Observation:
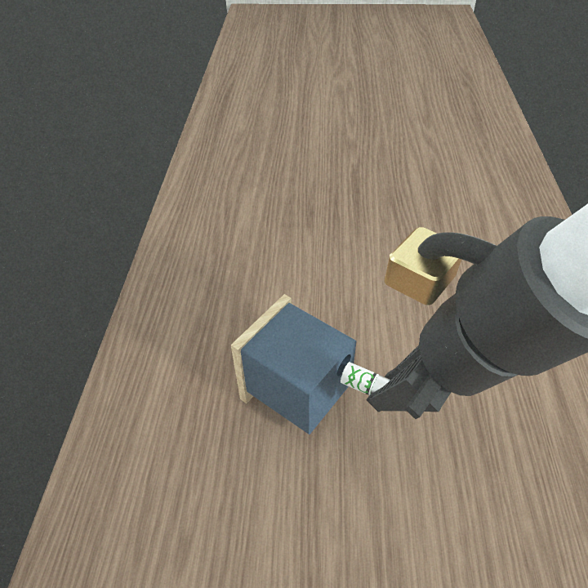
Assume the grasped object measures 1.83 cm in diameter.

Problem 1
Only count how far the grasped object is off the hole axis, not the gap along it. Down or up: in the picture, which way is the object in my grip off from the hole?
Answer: down

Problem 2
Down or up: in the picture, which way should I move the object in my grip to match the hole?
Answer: up

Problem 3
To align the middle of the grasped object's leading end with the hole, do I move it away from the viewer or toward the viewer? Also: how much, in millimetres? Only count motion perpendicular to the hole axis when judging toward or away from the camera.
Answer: Unclear from this view: probably between 1.0 mm toward and 12.0 mm away. I'd look again from closer, or from another side.

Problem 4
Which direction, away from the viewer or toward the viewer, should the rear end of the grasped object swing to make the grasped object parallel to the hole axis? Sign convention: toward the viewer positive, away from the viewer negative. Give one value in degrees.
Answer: 5.8

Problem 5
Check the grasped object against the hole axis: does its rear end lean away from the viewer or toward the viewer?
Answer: away

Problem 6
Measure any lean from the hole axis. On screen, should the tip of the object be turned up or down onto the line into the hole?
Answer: up

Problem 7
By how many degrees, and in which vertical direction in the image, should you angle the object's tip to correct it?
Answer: 7.5° up

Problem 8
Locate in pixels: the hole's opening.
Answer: x=344, y=365

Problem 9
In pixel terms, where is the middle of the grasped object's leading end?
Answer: x=344, y=372

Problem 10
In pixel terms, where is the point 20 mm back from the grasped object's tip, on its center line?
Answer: x=367, y=382

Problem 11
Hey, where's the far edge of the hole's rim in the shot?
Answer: x=347, y=367

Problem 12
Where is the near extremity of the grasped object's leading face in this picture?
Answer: x=343, y=371

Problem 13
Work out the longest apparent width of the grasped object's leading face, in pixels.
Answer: 23

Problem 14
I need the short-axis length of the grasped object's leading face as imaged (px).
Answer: 4

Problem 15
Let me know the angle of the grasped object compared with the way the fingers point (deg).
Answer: 65.7

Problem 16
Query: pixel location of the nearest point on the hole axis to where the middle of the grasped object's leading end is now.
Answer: x=348, y=367

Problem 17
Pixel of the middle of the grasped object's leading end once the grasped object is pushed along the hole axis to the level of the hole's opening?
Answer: x=340, y=369
